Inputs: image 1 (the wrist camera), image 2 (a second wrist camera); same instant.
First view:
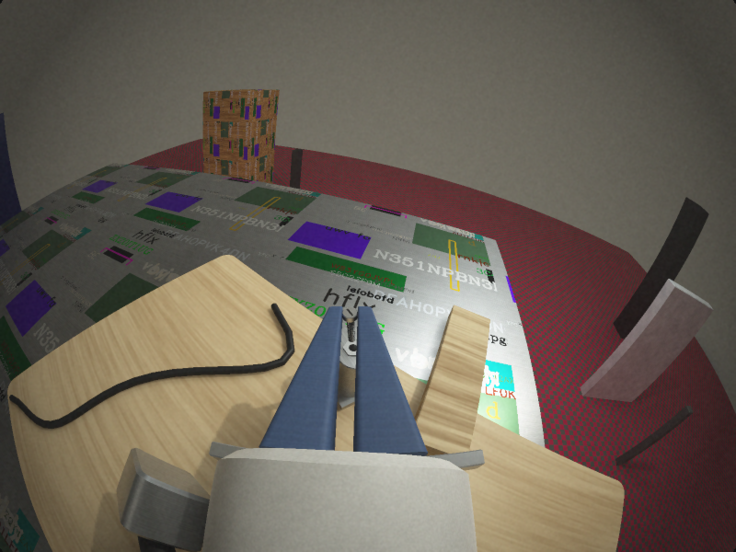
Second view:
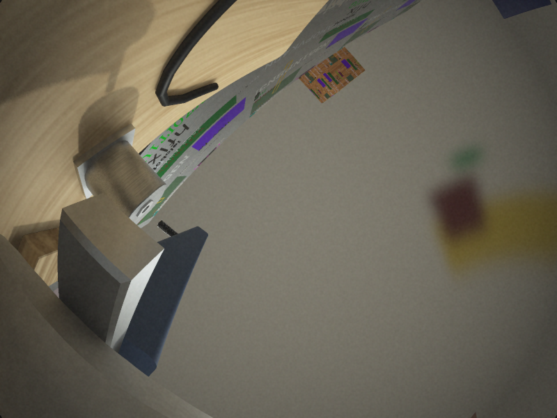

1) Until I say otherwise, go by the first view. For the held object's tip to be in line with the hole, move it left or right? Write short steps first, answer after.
Tip at x=351, y=339, hole at x=353, y=347
Gap along the axis ≈ 10.1 mm
Pushed straight in, it lands at x=349, y=351
Its miss has a component of 3.2 px left
Scale that way ≈ 1.77 px/mm
Offset = 3.2 / 1.77 = 1.8 mm
So: right

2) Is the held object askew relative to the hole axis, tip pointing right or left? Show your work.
Tip at x=351, y=339
20 mm back along its center line: x=350, y=315
If it were straight, that would be at x=356, y=313
The difference has a component of 6.4 px left
At about 2.05 px/mm, that's 6.4 / 2.05 = 3.1 mm
Its tail end leans asin(3.1 / 20) = 9° that way, so its tip points right
So: right

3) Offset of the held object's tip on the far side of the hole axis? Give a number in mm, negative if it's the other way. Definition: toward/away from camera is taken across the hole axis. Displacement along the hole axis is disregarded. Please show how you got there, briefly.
The first view: tip at x=351, y=339, hole at x=353, y=347
The second view: tip at x=159, y=222, hole at x=145, y=209
Let g be the gap along the axis, d the offset away from the first view's camera, and s the offset to the right in the first view
s ≈ -1.8 mm
In the first view it looks 4.1 mm out along the axis: 0.64 g + 0.77 d + 0.01 s = 4.1
In the second view it looks 9.3 mm out along the axis: 0.98 g + 0.15 d + 0.09 s = 9.3
Solving: g = 10.1 mm, d = -3.1 mm
So: -3.1
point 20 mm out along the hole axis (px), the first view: x=358, y=324
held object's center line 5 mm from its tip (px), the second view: x=167, y=229
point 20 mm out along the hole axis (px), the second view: x=173, y=237
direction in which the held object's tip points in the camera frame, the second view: [-0.79, -0.60, -0.15]
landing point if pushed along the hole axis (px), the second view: x=145, y=208

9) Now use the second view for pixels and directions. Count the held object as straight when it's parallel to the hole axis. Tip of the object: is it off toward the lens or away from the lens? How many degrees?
Away from the lens, 9°

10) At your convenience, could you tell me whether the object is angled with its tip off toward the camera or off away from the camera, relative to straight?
Away
